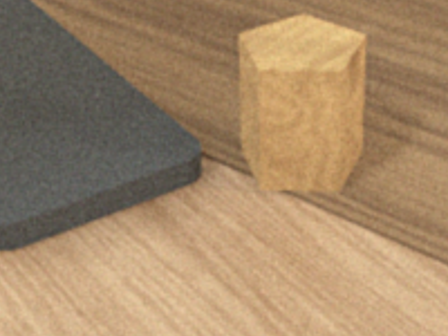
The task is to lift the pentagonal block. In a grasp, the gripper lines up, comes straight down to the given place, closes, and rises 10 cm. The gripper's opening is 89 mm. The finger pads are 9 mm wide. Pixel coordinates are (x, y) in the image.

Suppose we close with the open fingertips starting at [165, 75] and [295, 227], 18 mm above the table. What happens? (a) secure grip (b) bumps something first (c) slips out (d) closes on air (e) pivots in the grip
d
